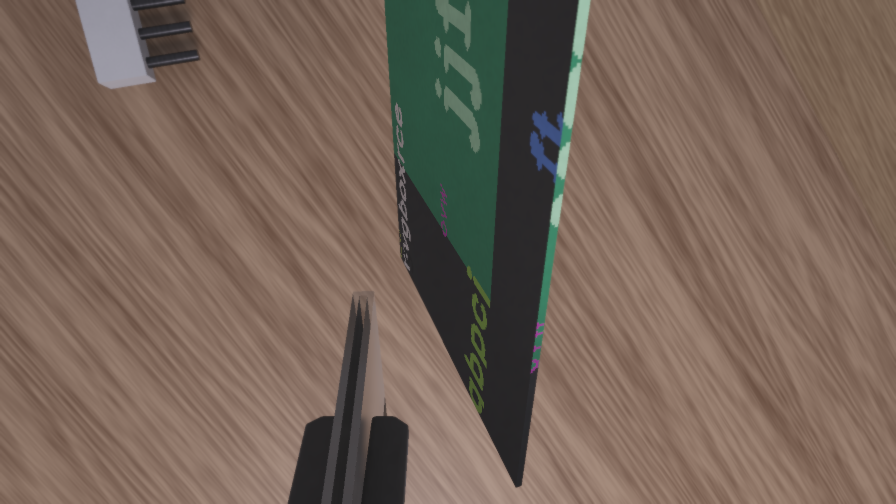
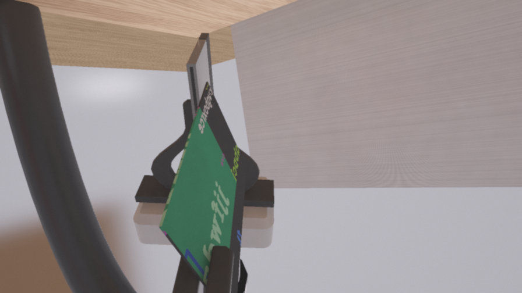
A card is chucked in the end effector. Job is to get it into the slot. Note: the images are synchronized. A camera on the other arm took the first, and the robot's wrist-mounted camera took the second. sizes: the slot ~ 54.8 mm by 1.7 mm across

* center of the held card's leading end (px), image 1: x=448, y=348
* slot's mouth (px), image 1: x=350, y=396
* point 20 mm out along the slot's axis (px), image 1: x=337, y=316
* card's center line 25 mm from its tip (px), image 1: x=448, y=228
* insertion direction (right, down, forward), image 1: [0.00, 0.79, 0.61]
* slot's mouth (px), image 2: x=197, y=114
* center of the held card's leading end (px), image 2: x=228, y=127
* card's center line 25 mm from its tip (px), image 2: x=223, y=158
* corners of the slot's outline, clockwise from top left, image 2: x=189, y=68, x=193, y=68, x=203, y=154, x=200, y=153
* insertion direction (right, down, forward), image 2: [0.01, -0.60, 0.80]
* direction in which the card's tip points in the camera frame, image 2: [0.01, -0.60, 0.80]
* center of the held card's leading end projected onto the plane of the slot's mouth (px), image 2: x=230, y=115
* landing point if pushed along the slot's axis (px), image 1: x=448, y=394
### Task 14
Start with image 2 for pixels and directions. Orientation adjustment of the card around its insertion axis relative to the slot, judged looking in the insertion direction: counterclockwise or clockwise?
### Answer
clockwise
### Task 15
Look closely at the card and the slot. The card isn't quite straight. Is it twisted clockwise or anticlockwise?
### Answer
anticlockwise
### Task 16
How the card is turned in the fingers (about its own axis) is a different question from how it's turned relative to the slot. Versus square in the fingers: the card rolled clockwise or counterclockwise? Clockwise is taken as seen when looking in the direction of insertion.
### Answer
counterclockwise
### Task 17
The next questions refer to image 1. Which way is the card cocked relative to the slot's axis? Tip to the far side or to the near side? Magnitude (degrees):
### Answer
0°
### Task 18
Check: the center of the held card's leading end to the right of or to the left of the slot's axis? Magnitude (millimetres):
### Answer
right, 17.8 mm
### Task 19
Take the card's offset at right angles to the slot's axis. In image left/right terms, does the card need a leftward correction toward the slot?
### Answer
Yes
